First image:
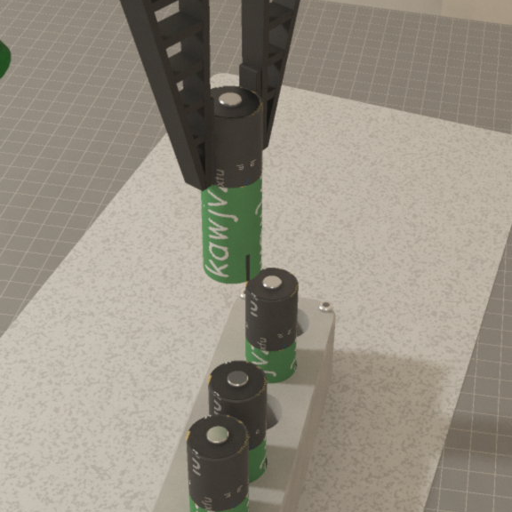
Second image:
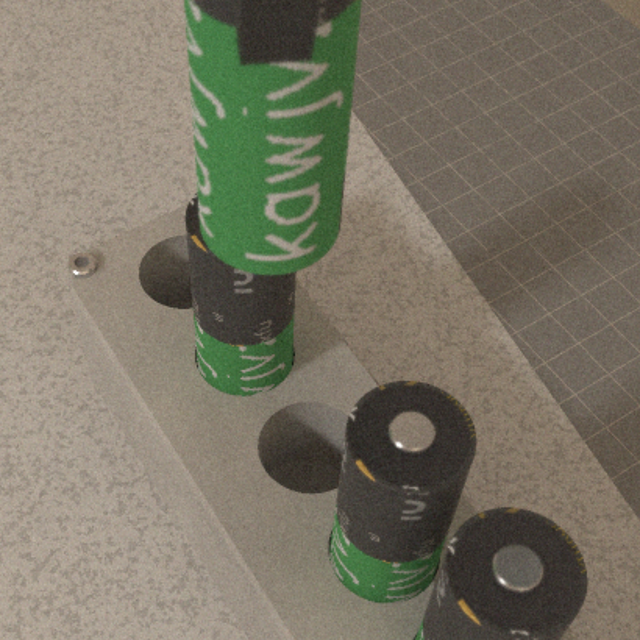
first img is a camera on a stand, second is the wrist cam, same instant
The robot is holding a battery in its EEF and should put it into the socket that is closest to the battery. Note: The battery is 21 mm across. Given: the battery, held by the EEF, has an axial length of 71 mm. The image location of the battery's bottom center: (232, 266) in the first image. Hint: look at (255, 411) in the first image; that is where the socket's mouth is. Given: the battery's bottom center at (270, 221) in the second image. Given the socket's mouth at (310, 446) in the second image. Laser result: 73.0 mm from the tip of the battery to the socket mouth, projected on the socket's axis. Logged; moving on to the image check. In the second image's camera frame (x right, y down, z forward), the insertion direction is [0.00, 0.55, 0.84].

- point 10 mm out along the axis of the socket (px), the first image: (255, 394)
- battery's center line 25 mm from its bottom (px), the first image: (231, 211)
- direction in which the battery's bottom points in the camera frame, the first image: [-0.10, 0.78, 0.62]
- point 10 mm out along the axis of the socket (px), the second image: (312, 421)
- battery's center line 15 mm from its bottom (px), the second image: (270, 148)
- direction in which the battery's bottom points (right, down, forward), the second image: [0.00, 0.55, 0.84]
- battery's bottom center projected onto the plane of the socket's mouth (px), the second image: (267, 458)
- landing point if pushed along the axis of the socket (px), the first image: (233, 404)
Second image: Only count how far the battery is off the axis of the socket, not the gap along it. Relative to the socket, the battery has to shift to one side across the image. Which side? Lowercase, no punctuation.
right
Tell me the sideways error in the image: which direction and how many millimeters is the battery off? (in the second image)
Left, 8.8 mm
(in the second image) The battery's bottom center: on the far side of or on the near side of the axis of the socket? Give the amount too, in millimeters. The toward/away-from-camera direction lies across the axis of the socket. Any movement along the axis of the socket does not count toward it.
3.4 mm to the near side
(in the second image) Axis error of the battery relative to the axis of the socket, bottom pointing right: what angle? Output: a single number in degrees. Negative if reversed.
0
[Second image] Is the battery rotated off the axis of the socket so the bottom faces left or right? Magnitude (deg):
0 degrees
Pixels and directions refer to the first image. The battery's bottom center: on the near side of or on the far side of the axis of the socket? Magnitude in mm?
4.2 mm to the far side
